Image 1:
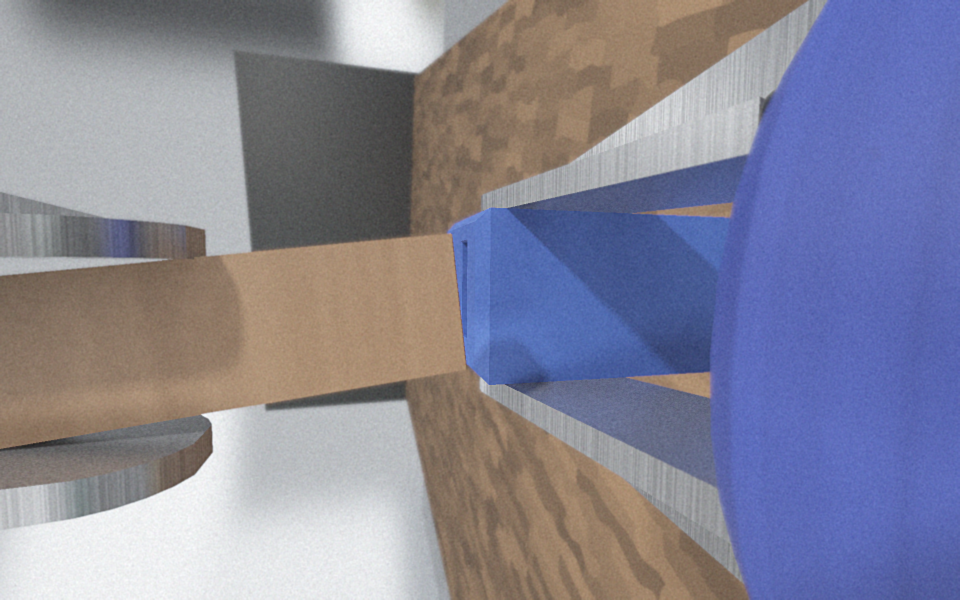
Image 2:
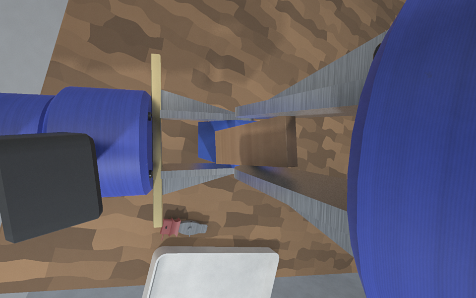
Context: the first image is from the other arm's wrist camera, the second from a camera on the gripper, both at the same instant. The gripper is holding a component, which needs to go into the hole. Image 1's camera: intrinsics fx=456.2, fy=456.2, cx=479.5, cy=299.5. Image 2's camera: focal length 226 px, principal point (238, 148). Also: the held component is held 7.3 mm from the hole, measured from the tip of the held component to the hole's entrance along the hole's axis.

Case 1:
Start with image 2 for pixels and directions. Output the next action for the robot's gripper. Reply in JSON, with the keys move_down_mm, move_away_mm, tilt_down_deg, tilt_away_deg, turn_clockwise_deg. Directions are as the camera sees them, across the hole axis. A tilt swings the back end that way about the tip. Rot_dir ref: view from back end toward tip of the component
{"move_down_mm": -4.1, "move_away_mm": 28.6, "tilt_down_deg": 7, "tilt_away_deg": 1, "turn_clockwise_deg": 0}
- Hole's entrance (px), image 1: (463, 289)
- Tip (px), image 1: (456, 300)
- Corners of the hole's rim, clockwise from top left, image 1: (461, 242), (467, 241), (466, 338), (460, 334)
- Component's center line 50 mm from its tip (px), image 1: (50, 354)
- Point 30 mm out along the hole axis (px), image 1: (313, 290)
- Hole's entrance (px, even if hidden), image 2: (251, 145)
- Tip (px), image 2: (219, 147)
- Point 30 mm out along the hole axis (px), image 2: (280, 149)
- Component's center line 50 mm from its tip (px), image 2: (272, 142)
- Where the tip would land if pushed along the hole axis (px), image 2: (214, 146)
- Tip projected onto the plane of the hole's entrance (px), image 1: (504, 300)
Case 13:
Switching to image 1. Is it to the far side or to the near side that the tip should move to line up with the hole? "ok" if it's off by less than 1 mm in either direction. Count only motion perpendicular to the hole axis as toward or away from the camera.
Far side
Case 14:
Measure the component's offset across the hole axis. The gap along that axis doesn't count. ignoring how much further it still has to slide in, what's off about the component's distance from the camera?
it's too close
